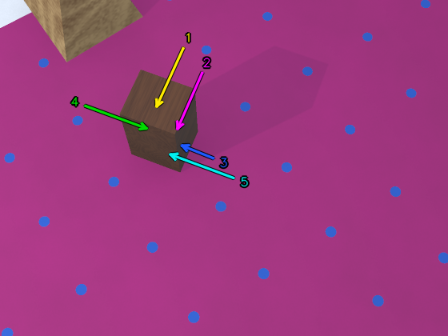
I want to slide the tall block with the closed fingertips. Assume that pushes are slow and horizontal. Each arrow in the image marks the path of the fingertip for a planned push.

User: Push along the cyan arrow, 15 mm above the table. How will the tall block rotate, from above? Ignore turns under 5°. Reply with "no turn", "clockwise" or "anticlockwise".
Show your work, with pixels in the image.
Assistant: The push goes from (233, 177) to (170, 154).
In the image, it goes mostly left.
The center of mass is at (161, 123). Projected to the push's height, it's at (163, 133).
The push's line passes below the center of mass.
Pushing left, below the center of mass, turns it clockwise.
Answer: clockwise
